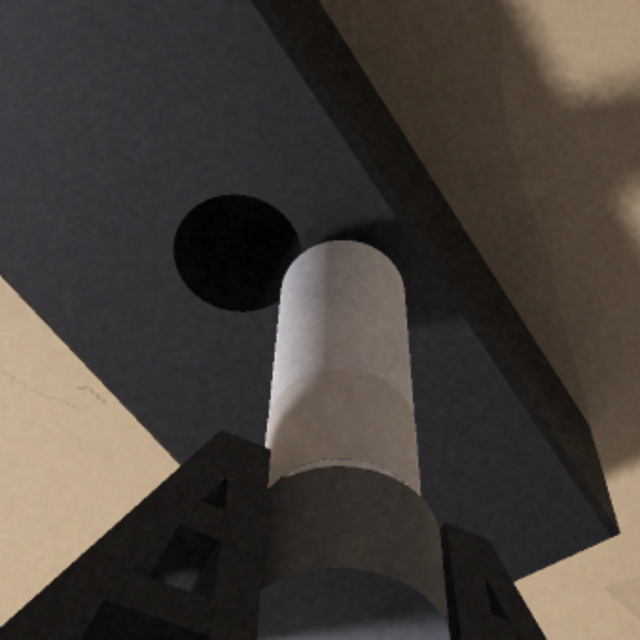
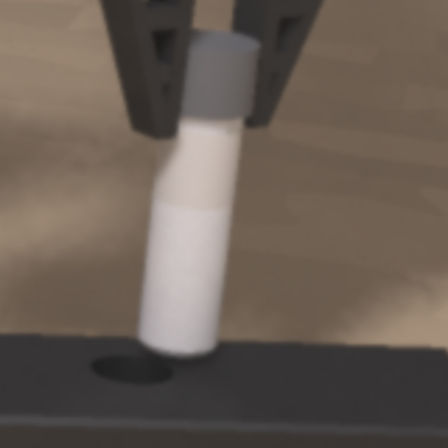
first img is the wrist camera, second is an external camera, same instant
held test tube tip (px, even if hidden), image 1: (342, 292)
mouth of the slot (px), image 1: (238, 255)
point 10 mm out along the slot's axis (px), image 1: (229, 303)
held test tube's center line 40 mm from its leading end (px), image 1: (340, 547)
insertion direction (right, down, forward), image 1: [-0.01, -0.63, 0.78]
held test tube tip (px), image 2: (176, 344)
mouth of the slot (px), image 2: (132, 369)
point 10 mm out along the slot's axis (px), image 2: (138, 310)
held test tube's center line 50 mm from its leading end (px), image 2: (210, 43)
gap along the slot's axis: 2.0 mm
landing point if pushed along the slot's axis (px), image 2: (175, 355)
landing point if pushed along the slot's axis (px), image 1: (343, 283)
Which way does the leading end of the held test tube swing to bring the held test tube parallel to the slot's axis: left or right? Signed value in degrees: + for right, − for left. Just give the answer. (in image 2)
0
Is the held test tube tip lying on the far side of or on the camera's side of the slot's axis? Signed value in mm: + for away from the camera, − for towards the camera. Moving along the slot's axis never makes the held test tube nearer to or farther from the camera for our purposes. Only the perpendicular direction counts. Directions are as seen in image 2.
9.2
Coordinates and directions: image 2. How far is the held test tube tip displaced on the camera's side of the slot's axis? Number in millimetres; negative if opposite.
-9.2
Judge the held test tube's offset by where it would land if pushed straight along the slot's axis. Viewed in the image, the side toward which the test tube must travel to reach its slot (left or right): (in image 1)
Left
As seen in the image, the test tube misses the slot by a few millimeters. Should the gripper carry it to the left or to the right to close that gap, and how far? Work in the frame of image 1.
To the left, 11.1 mm
